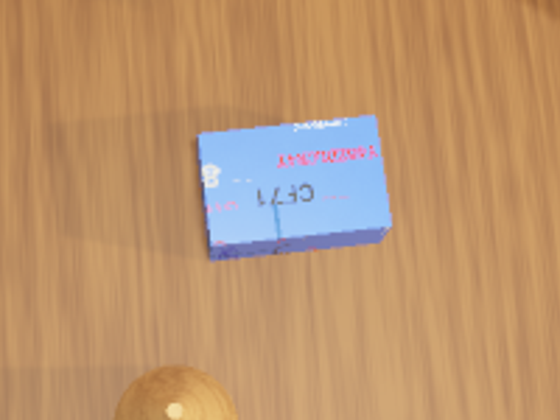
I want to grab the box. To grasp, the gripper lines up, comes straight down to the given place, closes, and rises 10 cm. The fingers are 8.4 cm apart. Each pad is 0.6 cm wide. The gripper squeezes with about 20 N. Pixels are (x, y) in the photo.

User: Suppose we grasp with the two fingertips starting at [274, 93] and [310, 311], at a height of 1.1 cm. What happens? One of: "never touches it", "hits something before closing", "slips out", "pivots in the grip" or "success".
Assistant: success
